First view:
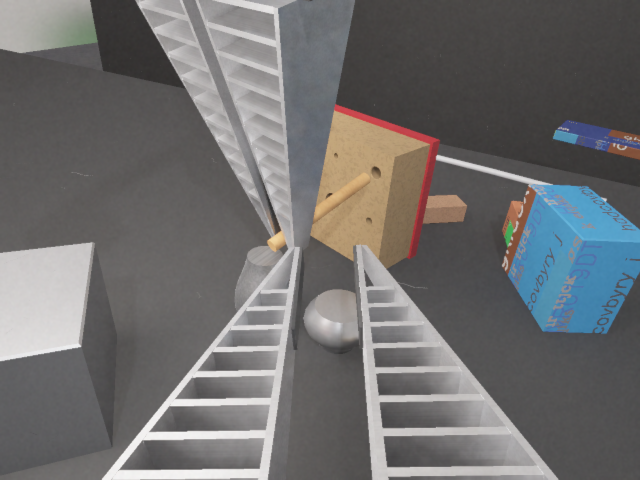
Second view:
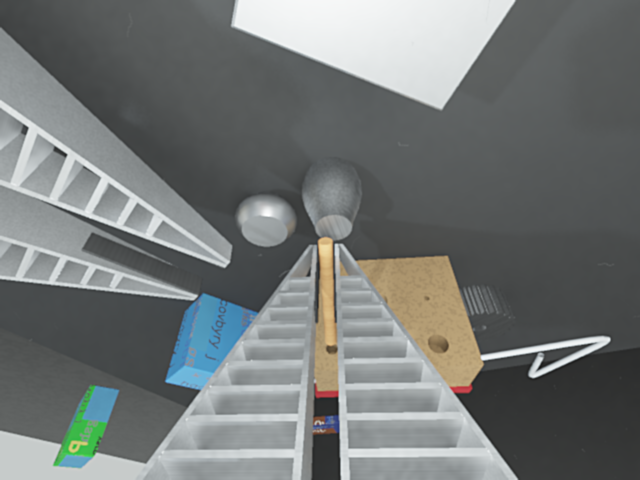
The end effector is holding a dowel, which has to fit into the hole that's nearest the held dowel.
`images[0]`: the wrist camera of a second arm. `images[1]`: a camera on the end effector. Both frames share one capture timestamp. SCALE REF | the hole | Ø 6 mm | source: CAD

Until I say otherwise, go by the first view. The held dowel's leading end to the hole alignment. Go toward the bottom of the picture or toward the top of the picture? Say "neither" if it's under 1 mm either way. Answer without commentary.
neither

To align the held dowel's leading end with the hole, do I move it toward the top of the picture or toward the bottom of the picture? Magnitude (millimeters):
up, 0.5 mm

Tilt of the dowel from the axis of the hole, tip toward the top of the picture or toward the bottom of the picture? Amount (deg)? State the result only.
up, 12 deg

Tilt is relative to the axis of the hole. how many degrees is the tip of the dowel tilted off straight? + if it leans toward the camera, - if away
+10°

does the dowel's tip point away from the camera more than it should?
no
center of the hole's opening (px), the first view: [375, 173]
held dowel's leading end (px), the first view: [365, 178]
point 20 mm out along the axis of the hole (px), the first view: [347, 183]
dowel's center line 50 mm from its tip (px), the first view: [285, 236]
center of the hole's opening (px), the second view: [331, 348]
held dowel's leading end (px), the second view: [330, 340]
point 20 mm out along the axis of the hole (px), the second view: [329, 329]
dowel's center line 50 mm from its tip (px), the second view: [326, 256]
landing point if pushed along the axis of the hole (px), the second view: [331, 347]
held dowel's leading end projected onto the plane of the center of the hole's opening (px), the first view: [375, 174]

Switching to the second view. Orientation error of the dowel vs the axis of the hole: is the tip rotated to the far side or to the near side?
near side

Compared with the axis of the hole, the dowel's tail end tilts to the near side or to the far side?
far side
